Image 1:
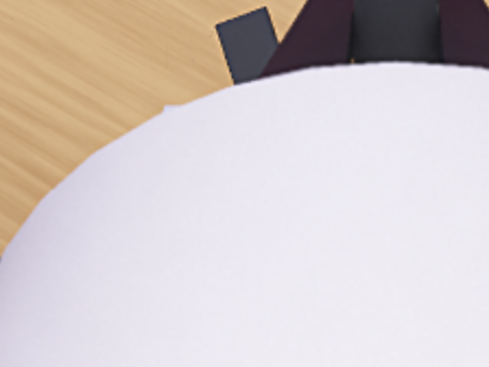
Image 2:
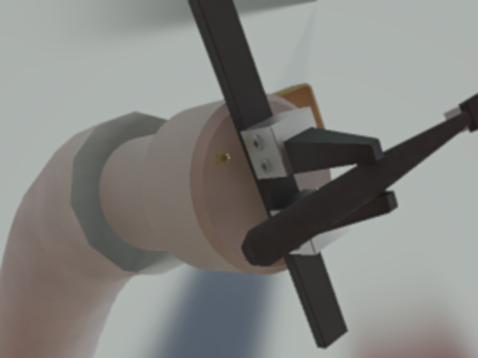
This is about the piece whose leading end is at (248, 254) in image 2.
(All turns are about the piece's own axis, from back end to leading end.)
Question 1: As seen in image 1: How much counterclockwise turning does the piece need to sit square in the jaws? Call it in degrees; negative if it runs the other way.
12
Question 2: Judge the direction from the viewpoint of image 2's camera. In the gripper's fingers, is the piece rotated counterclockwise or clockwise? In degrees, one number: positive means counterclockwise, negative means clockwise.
12
